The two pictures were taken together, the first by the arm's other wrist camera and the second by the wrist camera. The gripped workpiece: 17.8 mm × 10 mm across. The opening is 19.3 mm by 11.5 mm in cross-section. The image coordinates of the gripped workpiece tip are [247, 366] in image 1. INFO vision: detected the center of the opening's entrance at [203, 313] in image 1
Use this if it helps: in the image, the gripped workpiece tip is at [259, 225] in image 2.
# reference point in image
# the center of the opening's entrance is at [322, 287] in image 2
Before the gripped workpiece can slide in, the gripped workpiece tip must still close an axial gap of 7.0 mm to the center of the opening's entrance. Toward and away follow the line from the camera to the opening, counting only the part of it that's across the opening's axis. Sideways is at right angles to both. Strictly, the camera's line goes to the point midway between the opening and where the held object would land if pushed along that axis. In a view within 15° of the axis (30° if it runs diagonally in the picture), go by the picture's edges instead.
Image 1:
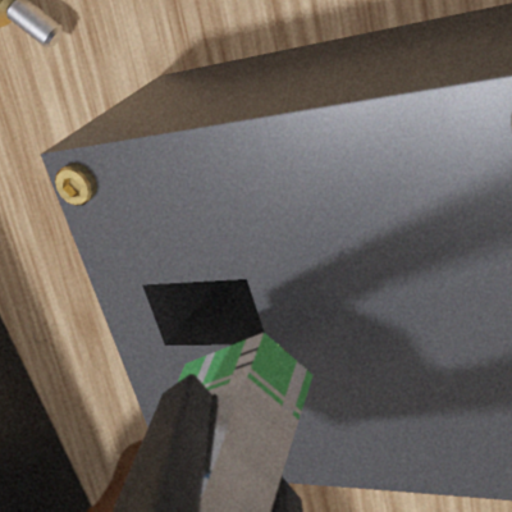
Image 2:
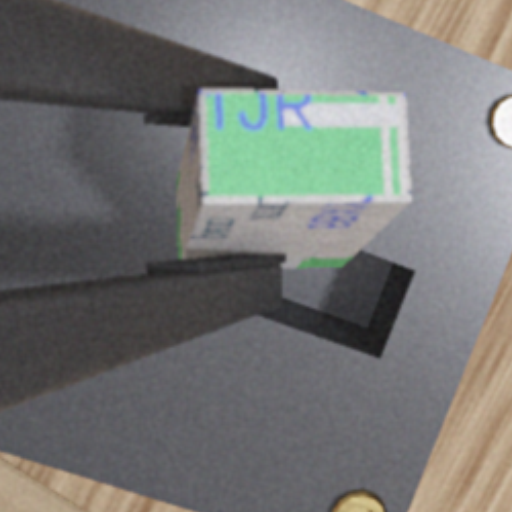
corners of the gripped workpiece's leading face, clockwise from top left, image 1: [190, 362], [264, 333], [309, 371], [232, 396]
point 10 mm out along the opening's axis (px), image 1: [173, 350]
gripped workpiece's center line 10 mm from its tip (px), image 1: [225, 425]
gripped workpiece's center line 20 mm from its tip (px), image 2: [281, 189]
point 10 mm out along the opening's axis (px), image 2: [325, 299]
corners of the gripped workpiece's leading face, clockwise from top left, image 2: [180, 187], [333, 186], [336, 263], [182, 267]
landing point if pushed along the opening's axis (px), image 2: [260, 220]
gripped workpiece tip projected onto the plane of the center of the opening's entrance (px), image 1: [266, 339]
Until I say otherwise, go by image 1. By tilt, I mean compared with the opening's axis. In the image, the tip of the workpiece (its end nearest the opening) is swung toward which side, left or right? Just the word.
left
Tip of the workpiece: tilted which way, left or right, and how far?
12° to the left
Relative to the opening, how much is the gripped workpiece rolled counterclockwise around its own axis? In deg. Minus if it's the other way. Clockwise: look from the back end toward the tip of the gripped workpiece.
22
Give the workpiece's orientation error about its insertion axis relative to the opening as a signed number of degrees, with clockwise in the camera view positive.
-22°
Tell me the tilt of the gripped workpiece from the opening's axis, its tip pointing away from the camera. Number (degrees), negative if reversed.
-12
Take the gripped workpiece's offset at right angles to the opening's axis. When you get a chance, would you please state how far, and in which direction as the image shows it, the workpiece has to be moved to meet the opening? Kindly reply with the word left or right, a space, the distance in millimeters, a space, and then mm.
left 10.0 mm
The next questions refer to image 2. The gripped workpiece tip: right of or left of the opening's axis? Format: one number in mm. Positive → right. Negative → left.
-7.0
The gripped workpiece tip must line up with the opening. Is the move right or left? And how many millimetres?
7.0 mm right
